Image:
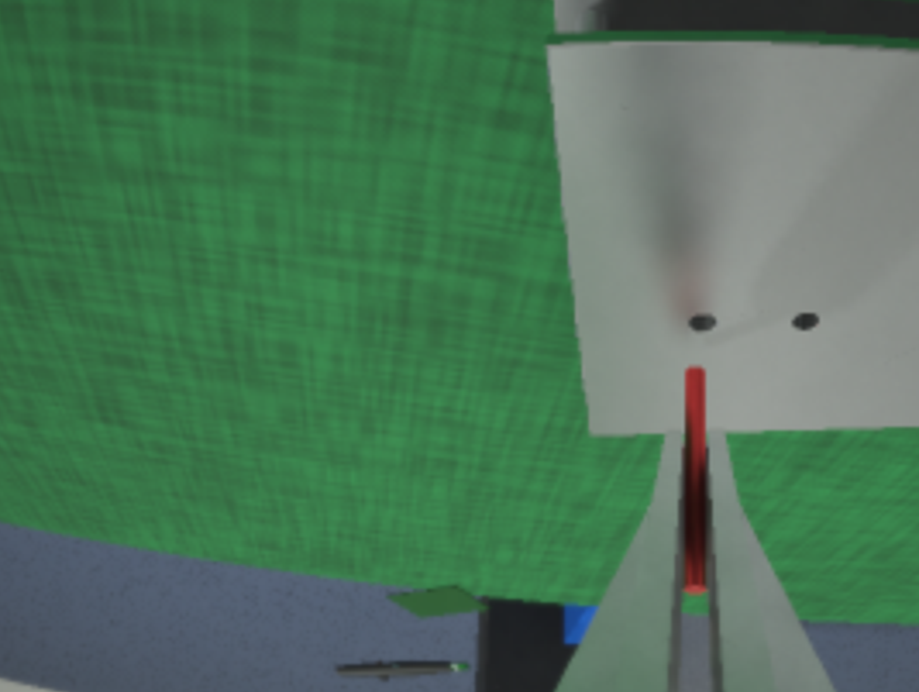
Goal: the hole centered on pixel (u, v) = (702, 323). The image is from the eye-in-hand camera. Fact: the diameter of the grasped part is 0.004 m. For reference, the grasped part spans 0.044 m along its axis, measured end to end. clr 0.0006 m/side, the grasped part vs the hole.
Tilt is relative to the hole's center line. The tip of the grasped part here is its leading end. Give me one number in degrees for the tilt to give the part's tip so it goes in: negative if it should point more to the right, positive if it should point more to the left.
+3°

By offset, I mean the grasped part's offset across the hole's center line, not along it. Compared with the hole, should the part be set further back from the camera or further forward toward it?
Further forward

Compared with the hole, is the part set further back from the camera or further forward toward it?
Further back

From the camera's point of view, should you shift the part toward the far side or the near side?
The near side

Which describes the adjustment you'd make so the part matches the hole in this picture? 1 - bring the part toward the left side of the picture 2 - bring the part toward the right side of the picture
2

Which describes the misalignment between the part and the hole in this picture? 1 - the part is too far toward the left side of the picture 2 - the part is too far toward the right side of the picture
1
